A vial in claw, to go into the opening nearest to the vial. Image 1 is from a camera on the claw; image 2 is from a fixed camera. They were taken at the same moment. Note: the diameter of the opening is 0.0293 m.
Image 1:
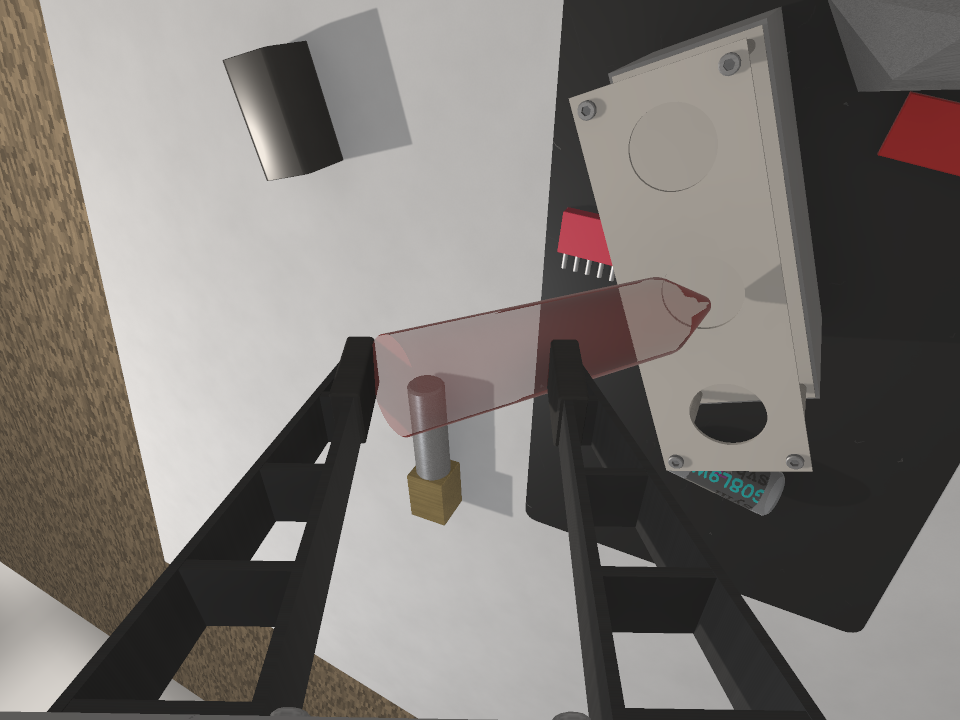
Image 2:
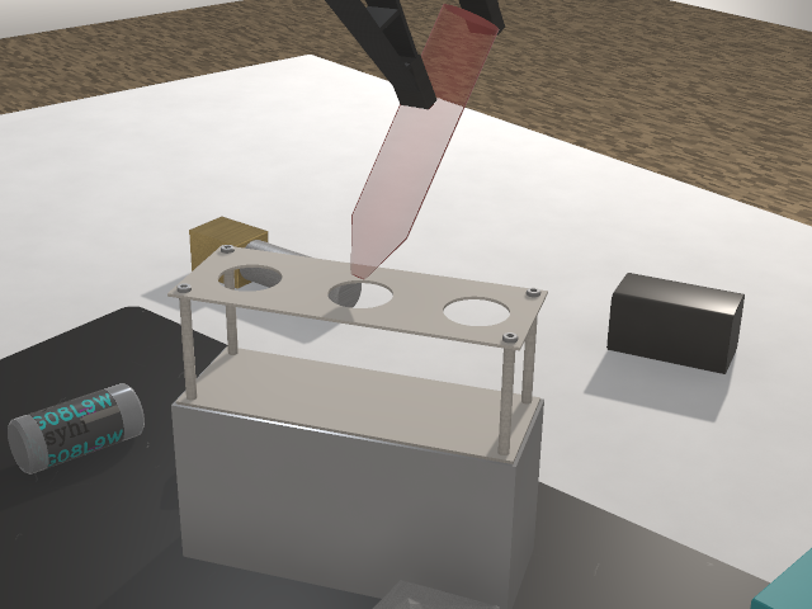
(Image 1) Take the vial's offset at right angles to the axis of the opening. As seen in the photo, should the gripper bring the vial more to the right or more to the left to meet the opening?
It should bring it more to the left.
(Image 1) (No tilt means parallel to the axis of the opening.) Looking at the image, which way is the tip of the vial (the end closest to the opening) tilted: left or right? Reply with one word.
right
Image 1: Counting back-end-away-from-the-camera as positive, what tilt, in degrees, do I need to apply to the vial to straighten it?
2 degrees
